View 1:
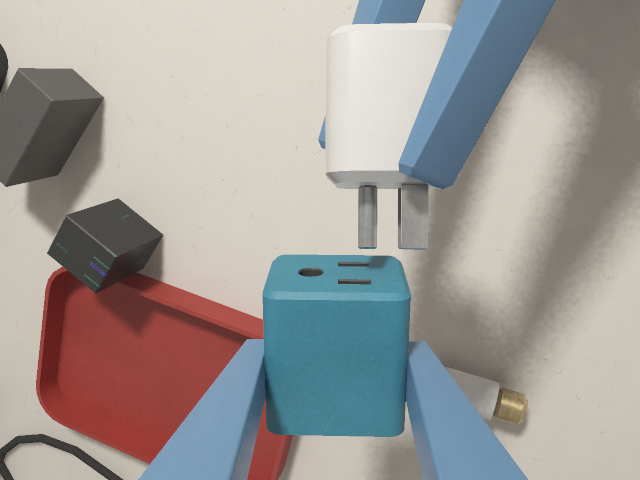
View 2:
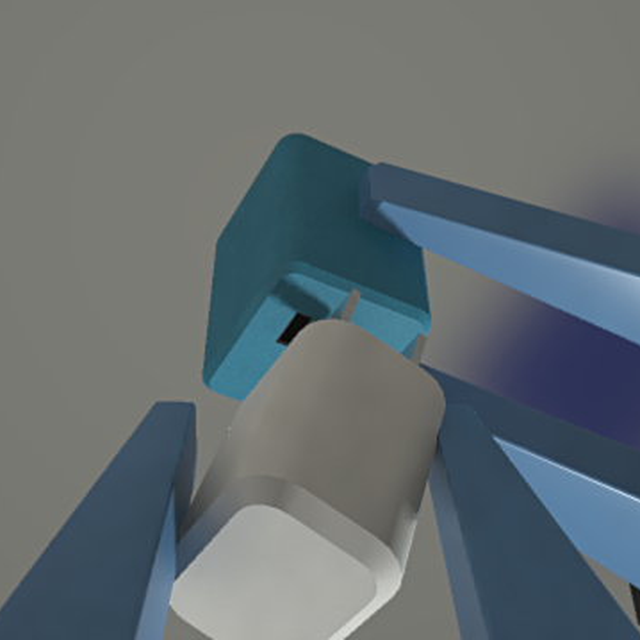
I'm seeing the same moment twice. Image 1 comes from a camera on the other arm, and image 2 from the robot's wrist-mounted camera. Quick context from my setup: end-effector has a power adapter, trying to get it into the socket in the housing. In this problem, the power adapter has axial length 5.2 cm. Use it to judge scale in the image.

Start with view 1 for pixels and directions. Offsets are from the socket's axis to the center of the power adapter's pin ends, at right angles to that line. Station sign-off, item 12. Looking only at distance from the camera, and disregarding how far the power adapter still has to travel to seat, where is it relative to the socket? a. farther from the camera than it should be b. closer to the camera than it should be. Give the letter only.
b
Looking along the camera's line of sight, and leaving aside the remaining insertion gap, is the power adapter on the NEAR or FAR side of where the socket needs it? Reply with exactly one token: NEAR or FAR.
NEAR
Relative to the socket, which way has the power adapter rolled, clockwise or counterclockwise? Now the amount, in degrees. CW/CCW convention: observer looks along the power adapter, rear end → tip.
2° clockwise
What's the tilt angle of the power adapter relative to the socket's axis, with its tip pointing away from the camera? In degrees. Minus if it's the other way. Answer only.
-17
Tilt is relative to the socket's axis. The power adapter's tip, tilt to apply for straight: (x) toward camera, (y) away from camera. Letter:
y
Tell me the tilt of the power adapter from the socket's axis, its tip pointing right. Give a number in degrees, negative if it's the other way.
1
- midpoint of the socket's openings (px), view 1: (333, 272)
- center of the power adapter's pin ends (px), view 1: (391, 249)
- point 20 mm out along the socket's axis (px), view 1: (334, 195)
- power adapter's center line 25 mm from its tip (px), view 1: (391, 148)
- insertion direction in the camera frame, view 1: [0.00, 0.95, 0.30]
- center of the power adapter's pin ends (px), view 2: (363, 342)
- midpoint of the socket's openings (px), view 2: (313, 361)
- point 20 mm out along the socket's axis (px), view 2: (313, 452)
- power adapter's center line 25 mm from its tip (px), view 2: (324, 445)
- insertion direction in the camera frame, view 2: [0.03, -0.63, 0.78]
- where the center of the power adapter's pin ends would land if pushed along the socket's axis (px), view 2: (362, 312)
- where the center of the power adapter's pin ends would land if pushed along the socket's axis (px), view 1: (390, 275)
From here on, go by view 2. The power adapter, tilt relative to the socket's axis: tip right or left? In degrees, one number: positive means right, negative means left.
15
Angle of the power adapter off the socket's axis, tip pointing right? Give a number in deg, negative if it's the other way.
15
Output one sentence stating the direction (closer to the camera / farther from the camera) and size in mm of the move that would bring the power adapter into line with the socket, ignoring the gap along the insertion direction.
Move it 11.4 mm farther from the camera.
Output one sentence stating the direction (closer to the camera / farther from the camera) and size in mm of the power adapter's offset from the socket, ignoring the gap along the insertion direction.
The power adapter is 11.4 mm closer to the camera.
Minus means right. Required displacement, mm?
8.6 mm
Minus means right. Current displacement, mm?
-8.6 mm
